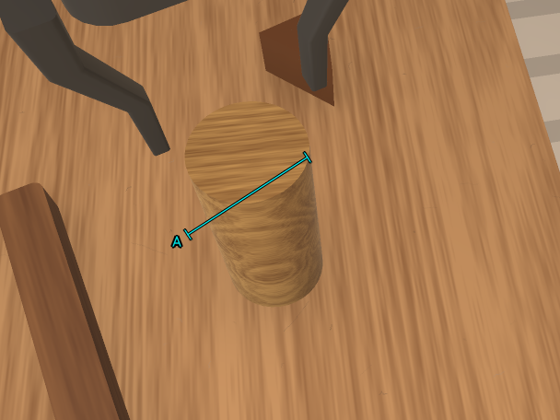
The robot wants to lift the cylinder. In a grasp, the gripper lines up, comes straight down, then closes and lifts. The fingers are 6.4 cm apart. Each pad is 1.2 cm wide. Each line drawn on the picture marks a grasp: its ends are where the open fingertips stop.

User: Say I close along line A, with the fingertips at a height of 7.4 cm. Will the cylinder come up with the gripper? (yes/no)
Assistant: yes
